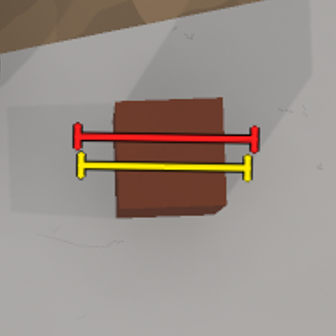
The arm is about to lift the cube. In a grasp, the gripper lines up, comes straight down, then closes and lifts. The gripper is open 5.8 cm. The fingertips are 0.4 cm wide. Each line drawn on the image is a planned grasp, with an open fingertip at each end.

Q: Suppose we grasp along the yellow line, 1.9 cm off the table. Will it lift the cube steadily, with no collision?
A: Yes.
